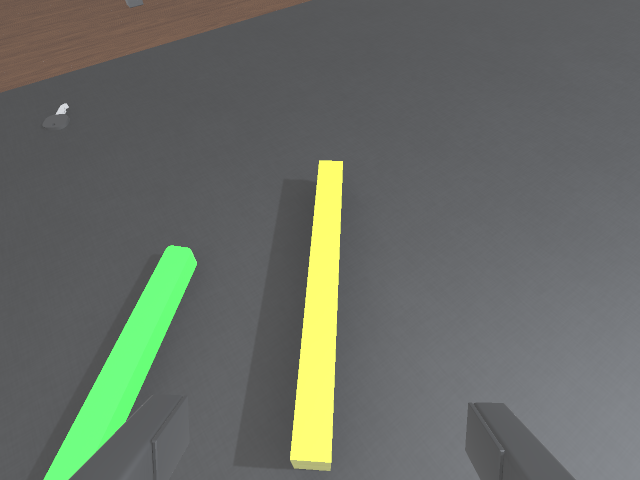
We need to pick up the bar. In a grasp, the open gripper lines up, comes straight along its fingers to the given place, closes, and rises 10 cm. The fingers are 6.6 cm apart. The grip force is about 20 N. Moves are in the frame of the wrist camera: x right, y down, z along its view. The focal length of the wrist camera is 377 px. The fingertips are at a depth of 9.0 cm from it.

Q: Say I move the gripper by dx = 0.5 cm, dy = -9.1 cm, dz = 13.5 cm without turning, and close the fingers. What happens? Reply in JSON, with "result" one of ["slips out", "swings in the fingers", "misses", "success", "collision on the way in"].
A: {"result": "misses"}

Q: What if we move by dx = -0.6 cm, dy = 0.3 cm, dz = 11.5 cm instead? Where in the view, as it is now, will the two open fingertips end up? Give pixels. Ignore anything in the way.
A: [251, 324] and [372, 326]

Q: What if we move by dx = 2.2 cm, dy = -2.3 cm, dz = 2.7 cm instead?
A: [290, 304] and [505, 308]
